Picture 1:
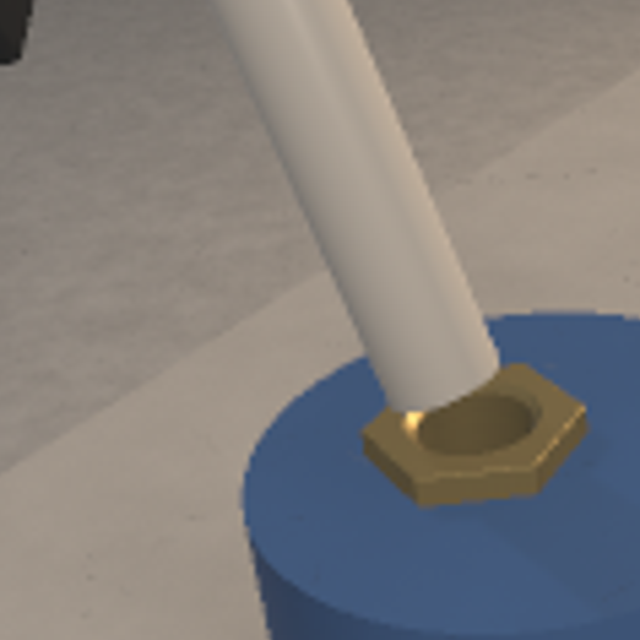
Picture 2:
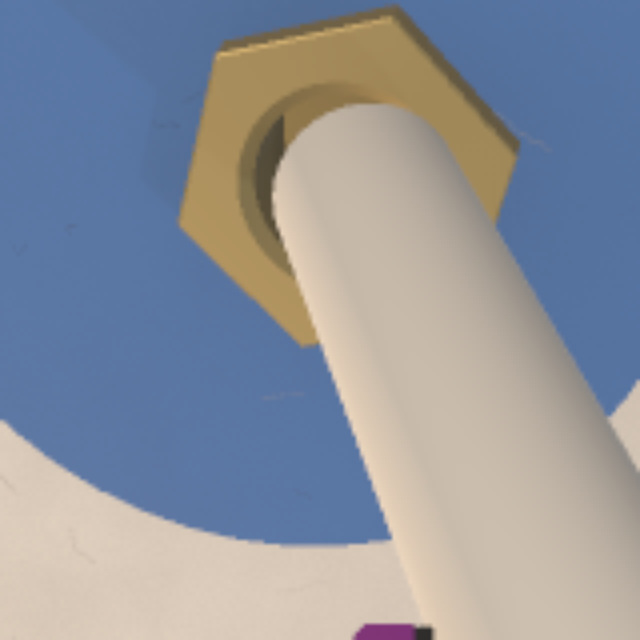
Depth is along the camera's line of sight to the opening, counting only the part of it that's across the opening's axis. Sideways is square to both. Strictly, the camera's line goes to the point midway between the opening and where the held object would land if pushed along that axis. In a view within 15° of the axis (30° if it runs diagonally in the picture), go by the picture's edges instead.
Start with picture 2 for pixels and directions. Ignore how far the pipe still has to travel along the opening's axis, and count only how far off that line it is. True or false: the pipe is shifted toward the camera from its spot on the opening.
True
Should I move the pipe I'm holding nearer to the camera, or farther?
I should move it farther.
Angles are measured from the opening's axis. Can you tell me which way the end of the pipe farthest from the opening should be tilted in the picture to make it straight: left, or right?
Left
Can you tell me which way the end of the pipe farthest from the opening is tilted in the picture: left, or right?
Right
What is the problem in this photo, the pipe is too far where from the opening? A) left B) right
B
